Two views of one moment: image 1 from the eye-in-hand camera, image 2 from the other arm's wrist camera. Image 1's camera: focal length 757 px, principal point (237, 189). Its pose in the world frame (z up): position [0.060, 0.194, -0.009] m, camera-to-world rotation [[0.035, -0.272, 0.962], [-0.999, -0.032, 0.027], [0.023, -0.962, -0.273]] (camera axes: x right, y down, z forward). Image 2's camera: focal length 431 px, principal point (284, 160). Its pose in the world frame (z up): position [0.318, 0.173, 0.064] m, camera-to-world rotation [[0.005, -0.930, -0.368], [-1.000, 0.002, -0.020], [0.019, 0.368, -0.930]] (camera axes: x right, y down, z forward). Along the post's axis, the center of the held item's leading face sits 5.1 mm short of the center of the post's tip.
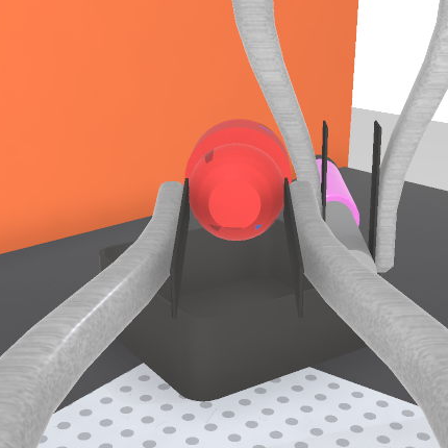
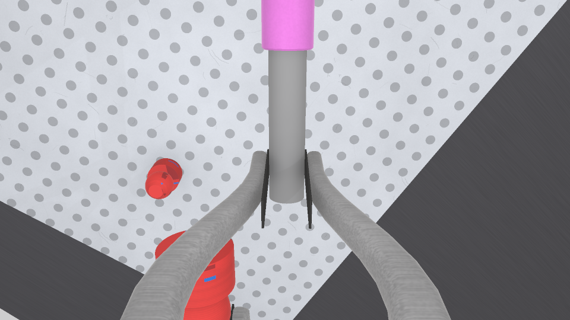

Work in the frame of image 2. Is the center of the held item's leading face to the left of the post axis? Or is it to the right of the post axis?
Left
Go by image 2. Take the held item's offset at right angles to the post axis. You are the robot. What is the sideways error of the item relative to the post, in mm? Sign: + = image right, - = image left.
-32.1 mm
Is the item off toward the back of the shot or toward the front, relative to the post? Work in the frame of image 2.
Toward the front
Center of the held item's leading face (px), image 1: (239, 168)
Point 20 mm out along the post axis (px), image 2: (286, 243)
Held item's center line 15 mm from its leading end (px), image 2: (198, 286)
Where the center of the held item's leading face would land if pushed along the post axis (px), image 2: (194, 232)
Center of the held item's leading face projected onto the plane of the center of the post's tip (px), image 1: (240, 164)
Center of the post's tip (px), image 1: (351, 273)
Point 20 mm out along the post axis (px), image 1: (361, 301)
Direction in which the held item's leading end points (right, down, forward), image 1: [0.03, -0.23, 0.97]
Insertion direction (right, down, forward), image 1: [0.03, -0.22, 0.98]
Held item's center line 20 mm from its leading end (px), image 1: (237, 186)
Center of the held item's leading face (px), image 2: (194, 246)
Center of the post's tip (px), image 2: (286, 196)
